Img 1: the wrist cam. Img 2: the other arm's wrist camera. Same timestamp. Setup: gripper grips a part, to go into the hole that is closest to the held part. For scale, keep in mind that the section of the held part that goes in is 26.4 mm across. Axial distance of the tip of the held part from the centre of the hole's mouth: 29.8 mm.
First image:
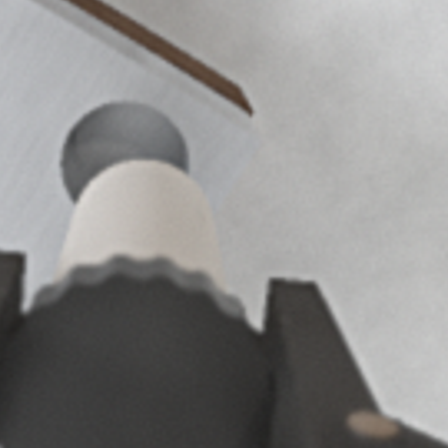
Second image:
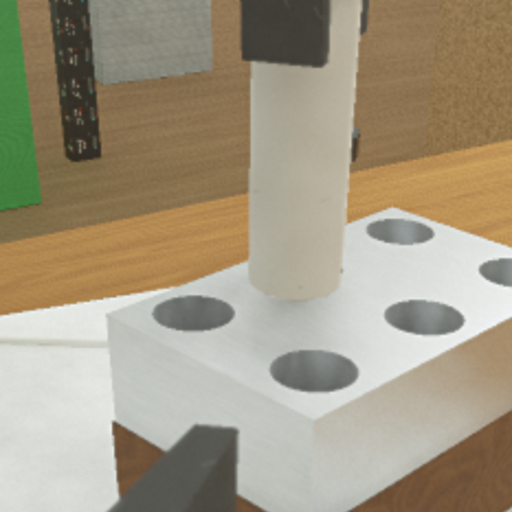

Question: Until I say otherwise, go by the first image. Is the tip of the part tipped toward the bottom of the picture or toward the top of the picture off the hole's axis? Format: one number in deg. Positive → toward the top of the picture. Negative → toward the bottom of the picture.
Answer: -1
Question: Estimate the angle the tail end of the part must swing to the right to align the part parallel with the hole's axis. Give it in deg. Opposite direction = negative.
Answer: -1
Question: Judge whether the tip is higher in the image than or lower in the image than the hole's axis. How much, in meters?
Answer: lower, 0.0060 m
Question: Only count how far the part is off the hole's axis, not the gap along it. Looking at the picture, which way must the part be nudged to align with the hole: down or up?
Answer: Up
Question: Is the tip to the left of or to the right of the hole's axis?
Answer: right
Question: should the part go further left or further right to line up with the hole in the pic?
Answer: further left
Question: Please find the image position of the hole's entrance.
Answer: [125, 165]
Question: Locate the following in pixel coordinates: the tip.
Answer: [143, 228]
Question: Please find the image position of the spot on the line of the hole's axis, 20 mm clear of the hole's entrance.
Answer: [121, 185]
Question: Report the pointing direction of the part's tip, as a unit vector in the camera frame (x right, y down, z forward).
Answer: [0.11, -0.36, 0.93]
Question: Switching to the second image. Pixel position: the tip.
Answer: [294, 282]
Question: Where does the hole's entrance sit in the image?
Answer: [314, 370]
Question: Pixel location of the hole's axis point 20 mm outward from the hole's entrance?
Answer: [317, 310]
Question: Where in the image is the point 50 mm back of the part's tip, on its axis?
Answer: [302, 98]
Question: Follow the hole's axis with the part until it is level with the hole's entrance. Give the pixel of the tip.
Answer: [291, 375]
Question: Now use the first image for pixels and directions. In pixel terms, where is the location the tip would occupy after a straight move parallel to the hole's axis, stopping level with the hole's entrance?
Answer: [146, 194]
